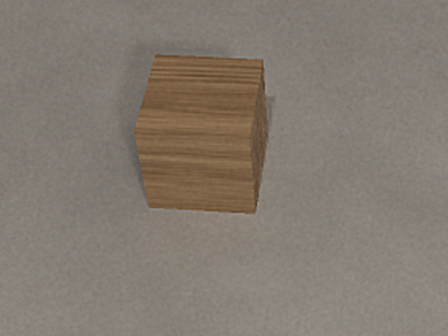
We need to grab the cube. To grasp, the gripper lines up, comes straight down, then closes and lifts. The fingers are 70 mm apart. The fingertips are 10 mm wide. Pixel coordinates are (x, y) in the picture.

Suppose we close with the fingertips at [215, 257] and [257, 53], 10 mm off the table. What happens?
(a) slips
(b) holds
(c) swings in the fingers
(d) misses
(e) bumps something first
b
